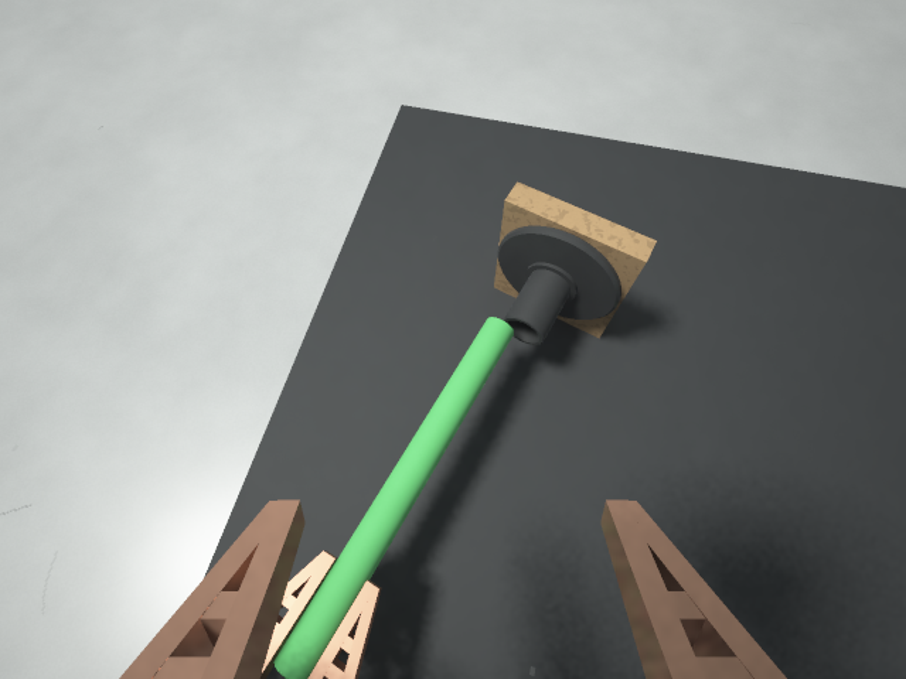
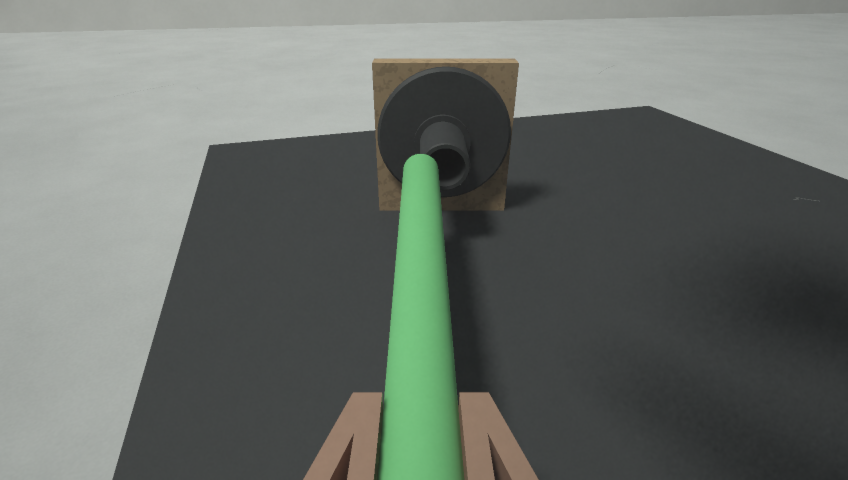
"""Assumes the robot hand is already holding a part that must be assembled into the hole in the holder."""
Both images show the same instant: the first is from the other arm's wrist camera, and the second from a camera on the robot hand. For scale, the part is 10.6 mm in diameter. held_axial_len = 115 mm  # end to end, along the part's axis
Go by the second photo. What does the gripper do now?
Shift the part 7.4 mm to the right. Then slide it straight in.
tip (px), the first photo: (500, 326)
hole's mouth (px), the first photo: (522, 331)
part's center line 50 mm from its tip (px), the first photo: (424, 453)
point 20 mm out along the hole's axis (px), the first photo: (495, 379)
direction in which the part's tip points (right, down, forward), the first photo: [0.50, -0.78, 0.36]
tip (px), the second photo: (420, 170)
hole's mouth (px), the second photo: (445, 167)
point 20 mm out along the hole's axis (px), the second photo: (448, 196)
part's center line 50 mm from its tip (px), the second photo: (420, 262)
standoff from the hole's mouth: 2.2 mm
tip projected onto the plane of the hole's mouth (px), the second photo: (420, 167)
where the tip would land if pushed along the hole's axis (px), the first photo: (503, 322)
